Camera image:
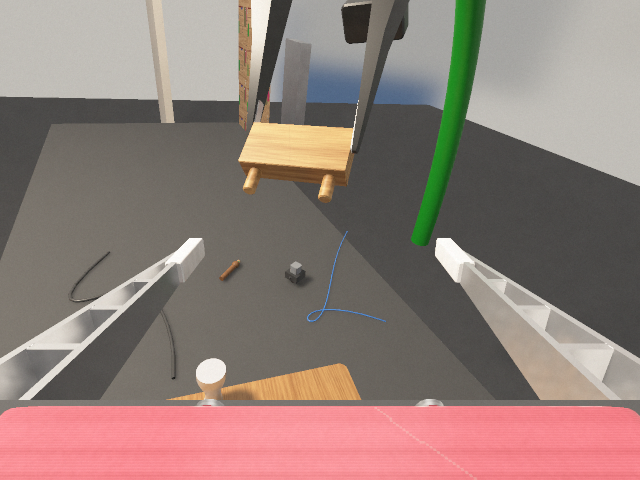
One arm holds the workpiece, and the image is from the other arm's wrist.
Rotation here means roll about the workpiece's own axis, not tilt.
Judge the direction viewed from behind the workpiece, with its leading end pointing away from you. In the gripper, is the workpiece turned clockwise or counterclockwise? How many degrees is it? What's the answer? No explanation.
6° counterclockwise
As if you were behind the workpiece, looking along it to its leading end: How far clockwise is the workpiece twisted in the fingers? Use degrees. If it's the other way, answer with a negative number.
-6
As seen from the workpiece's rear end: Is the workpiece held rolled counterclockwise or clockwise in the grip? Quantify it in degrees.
6° counterclockwise
